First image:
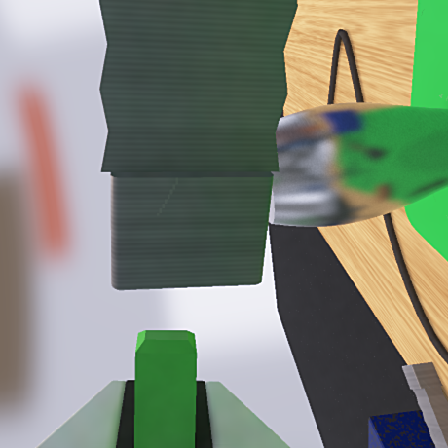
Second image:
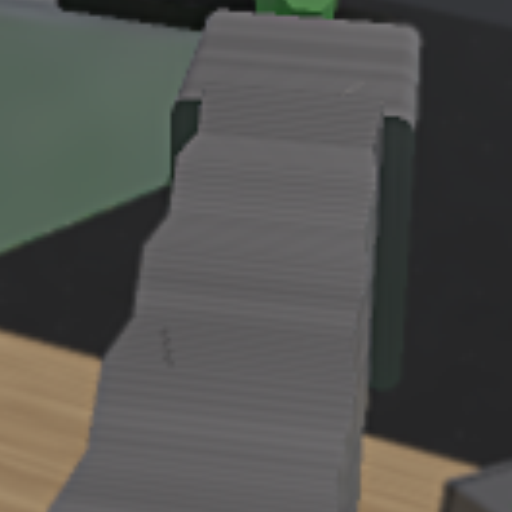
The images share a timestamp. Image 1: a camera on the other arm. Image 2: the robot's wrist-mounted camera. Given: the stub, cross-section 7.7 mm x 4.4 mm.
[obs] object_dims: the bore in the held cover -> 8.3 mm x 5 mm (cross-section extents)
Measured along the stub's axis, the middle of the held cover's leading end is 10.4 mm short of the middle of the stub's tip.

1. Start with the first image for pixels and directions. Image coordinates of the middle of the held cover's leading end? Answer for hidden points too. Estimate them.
[181, 257]

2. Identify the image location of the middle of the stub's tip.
[166, 334]

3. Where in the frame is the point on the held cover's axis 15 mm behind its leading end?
[186, 142]

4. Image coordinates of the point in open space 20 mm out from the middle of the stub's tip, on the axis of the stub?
[169, 182]

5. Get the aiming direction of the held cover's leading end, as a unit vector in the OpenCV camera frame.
[-0.04, 0.96, 0.26]

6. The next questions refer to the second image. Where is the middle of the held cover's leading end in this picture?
[308, 138]

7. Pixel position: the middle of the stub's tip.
[300, 45]

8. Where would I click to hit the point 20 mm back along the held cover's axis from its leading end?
[272, 317]

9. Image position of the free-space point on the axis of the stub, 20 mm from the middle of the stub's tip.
[321, 189]

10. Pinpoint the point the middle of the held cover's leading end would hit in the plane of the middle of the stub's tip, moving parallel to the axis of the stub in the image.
[298, 68]

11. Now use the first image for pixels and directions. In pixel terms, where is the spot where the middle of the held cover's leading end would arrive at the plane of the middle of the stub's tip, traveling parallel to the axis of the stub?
[179, 334]

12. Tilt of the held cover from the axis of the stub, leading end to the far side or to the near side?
far side

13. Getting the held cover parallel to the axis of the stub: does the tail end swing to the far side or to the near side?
far side

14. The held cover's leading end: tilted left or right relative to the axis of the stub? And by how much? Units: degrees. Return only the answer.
left, 1.1°

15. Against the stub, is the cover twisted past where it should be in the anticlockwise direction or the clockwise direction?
anticlockwise

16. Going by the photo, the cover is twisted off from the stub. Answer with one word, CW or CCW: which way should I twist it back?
CW
